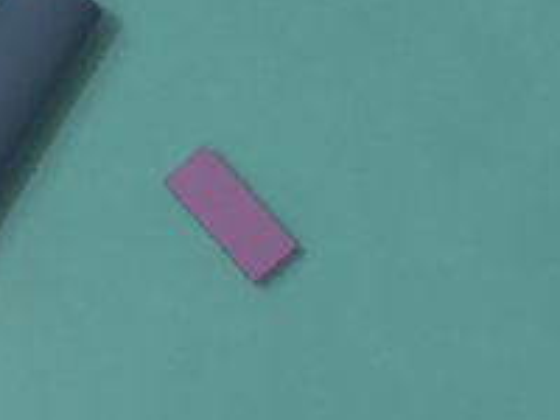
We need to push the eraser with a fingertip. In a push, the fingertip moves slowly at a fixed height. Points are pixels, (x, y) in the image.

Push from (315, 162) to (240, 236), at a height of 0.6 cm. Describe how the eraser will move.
It slides, and turns clockwise by about 35° (seen from above).
